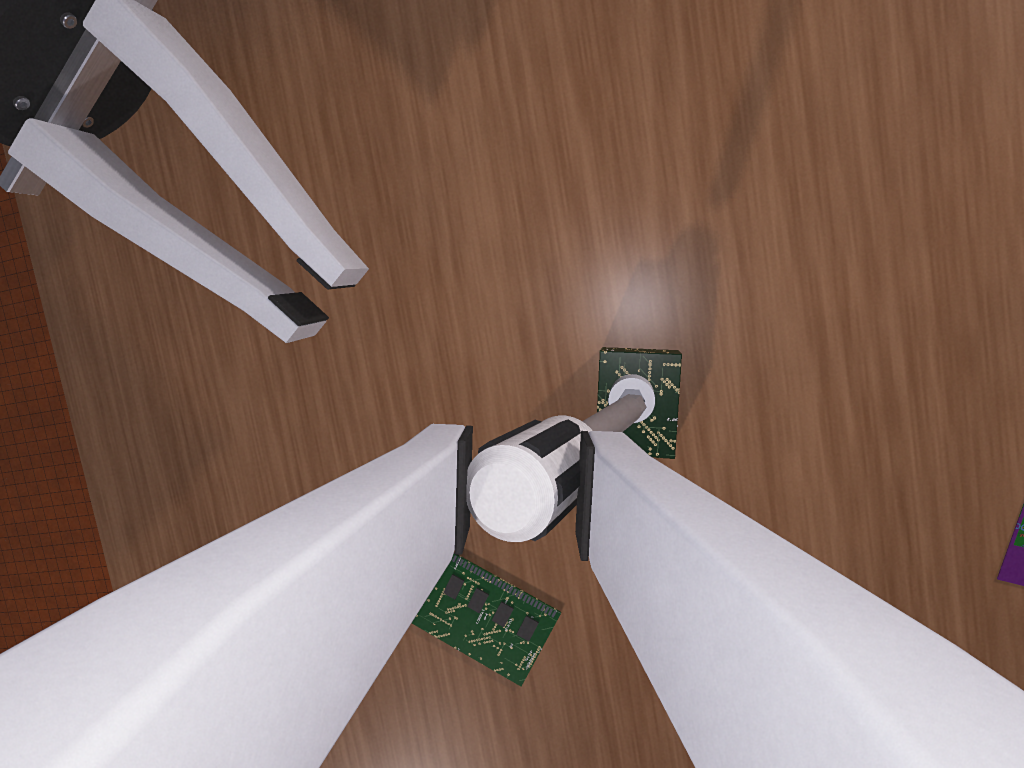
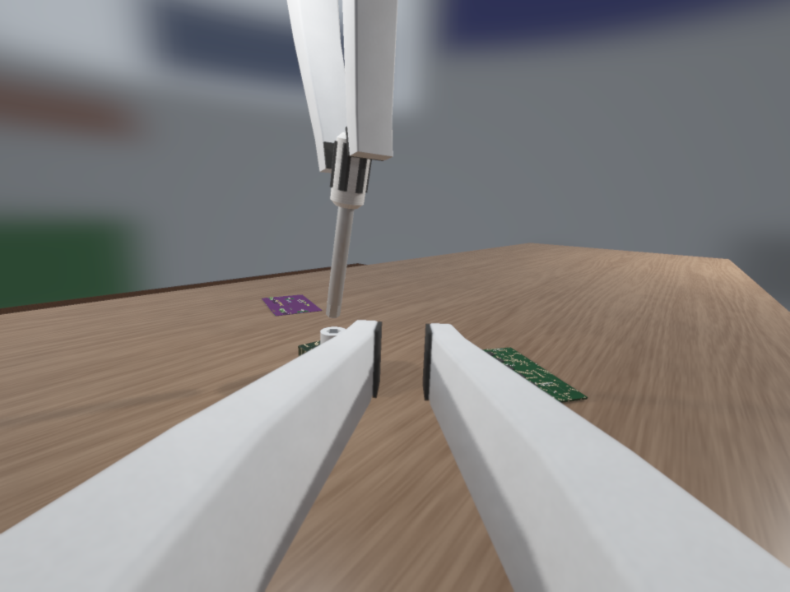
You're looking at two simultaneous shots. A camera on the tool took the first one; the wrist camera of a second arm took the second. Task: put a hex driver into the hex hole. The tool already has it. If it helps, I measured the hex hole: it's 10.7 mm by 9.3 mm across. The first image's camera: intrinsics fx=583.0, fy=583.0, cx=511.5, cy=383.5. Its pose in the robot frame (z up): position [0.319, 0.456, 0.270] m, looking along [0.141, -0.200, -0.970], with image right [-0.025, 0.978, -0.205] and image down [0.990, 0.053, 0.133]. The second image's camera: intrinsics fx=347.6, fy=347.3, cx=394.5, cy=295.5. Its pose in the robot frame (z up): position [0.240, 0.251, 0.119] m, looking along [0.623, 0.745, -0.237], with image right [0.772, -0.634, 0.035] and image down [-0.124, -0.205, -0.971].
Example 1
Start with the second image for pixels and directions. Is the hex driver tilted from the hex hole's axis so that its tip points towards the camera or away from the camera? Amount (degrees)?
Away, 11°

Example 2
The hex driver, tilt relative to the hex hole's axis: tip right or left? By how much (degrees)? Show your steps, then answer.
Tip at (332, 315)
50 mm back along its center line: (341, 247)
If it were straight, that would be at (332, 243)
The difference has a component of 8.9 px right
At about 1.55 px/mm, that's 8.9 / 1.55 = 5.7 mm
Its back end leans asin(5.7 / 50) = 7° that way, so its tip points left
Final answer: Left, 7°

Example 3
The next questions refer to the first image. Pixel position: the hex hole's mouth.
(631, 400)

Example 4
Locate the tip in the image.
(634, 405)

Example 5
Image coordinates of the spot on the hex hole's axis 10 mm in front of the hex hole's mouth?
(631, 404)

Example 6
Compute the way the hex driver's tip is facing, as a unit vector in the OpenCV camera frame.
[0.42, -0.13, 0.90]

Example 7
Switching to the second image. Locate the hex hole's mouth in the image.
(333, 331)

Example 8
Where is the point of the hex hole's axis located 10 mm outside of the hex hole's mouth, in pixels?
(333, 317)

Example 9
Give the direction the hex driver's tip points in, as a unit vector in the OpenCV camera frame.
[-0.18, 0.90, 0.39]

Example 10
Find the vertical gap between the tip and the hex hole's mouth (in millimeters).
11.2 mm

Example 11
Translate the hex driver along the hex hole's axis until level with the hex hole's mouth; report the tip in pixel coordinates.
(332, 330)

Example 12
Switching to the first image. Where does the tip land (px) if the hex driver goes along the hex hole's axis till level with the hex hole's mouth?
(634, 400)
